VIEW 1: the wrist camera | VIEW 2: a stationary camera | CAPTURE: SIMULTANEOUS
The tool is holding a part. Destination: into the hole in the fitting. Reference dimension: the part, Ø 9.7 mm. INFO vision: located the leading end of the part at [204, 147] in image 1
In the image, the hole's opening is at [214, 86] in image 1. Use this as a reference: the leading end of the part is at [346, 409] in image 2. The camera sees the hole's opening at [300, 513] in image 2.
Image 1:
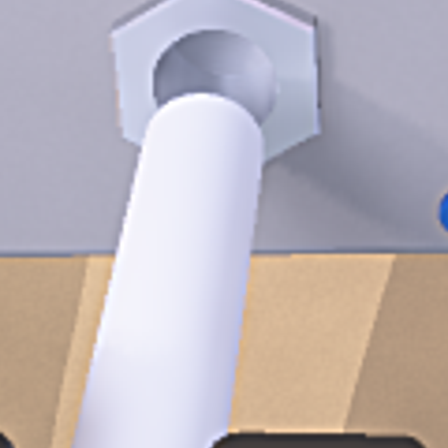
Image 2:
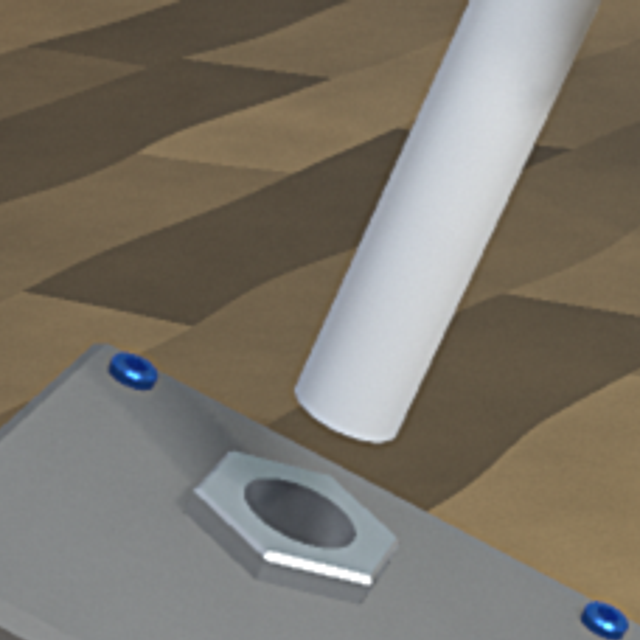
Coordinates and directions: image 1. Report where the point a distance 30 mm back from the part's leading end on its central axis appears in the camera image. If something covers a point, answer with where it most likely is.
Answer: [164, 361]
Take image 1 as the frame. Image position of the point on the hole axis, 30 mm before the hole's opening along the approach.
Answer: [180, 273]
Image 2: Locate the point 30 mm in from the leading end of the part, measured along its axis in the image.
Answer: [485, 109]
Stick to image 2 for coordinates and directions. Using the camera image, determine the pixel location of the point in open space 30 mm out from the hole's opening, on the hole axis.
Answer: [432, 224]
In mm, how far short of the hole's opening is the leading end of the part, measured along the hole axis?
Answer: 11.1 mm
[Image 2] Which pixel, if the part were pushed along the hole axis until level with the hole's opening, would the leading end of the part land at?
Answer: [298, 513]
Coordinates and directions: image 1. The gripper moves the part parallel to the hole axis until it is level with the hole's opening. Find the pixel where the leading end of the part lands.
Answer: [215, 85]
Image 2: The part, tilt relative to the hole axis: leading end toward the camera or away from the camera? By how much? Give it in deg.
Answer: 0 degrees
